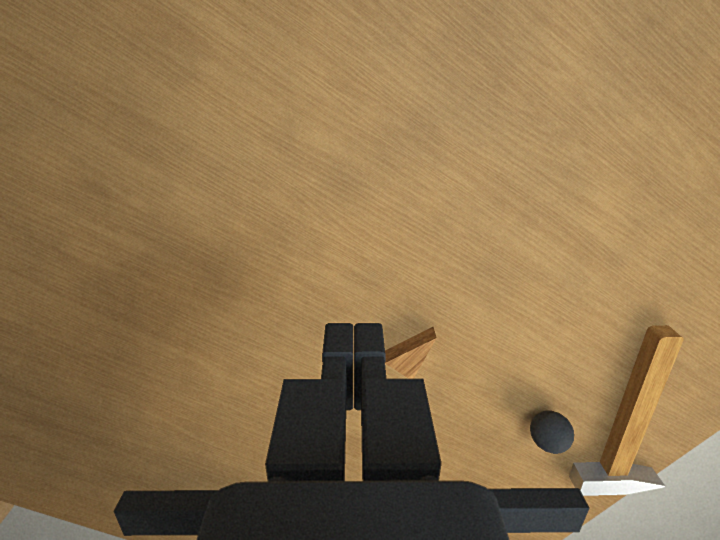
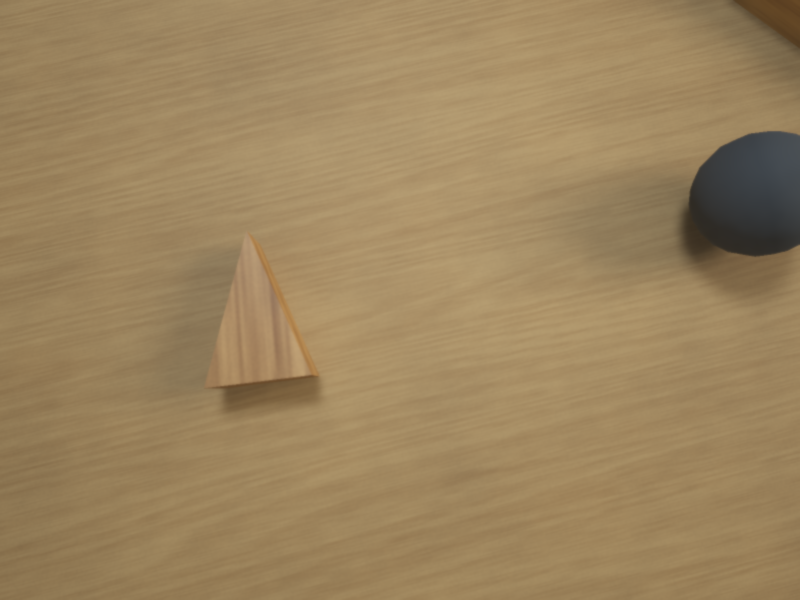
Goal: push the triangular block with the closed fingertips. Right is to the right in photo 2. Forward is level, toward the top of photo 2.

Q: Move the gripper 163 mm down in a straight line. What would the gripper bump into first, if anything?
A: Nothing
